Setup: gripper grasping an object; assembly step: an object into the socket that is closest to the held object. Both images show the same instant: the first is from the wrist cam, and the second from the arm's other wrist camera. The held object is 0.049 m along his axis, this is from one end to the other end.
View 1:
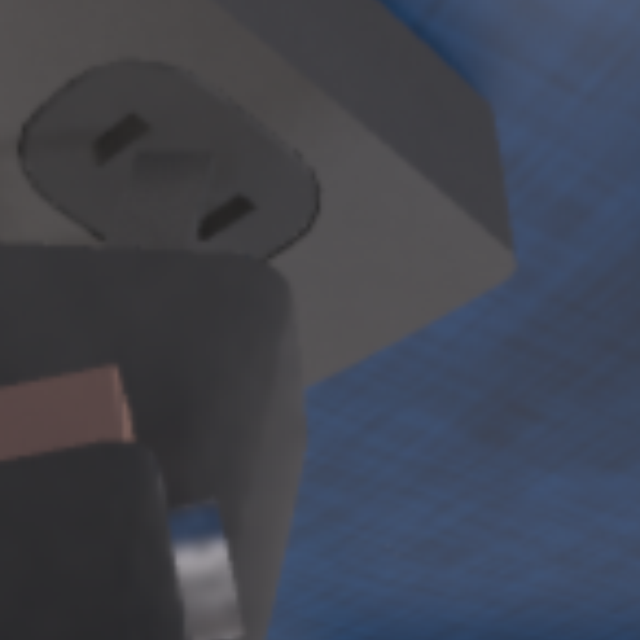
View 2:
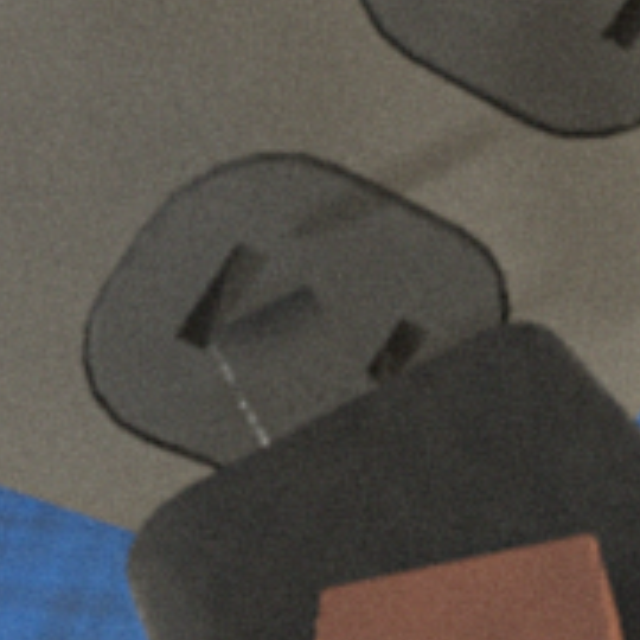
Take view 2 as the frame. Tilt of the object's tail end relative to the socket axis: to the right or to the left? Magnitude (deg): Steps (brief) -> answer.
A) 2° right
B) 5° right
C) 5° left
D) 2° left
Tip at [290, 394]
10 mm back along its center line: [354, 501]
If it were straight, that would be at [337, 503]
The difference has a component of 16.6 px to the right
At about 18.85 px/mm, that's 16.6 / 18.85 = 0.9 mm
Its tail end leans asin(0.9 / 10) = 5° that way, so its tip points to the left
Final answer: B
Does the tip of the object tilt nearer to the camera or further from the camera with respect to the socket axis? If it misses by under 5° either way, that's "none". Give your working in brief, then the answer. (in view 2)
If it were straight, the object would be seen about 38° from end-on
It's seen about 41° from end-on
Its tail end leans 41 - 38 = 3° further from the camera, so its tip points nearer to the camera
Final answer: none
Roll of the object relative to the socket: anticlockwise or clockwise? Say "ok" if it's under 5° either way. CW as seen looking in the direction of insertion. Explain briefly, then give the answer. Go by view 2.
Across its tip, its midline runs from [242, 419] to [338, 369]
Matched to the socket, that would run from [262, 437] to [319, 351]
So it's rolled about 38° clockwise
Final answer: Clockwise
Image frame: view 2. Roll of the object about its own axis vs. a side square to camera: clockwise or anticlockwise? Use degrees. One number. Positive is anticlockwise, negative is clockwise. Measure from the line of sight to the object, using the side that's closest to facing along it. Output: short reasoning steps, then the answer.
Across its tip, its midline runs from [242, 419] to [338, 369]
Square to the camera, that would run from [245, 423] to [336, 365]
So it's rolled about 7° clockwise
Final answer: -7
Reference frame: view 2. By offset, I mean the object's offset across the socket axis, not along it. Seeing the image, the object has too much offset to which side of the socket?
The left
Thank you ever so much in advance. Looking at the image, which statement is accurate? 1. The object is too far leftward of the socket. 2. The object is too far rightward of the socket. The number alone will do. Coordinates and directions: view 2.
1
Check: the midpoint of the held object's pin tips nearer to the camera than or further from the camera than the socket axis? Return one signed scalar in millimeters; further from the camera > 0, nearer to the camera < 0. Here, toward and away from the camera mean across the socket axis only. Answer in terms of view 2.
0.2
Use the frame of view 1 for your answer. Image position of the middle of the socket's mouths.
[169, 180]
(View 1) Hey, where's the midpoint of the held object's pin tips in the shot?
[188, 213]
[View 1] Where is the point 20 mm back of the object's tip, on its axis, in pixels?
[129, 401]
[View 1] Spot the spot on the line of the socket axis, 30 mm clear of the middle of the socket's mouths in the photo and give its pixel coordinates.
[112, 475]
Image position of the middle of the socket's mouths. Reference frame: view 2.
[305, 334]
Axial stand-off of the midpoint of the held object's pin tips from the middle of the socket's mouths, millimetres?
4.4 mm
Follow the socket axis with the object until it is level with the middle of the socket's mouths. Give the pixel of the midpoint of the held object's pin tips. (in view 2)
[273, 352]
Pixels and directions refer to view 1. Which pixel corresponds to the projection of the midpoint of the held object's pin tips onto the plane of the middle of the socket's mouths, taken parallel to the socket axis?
[193, 177]
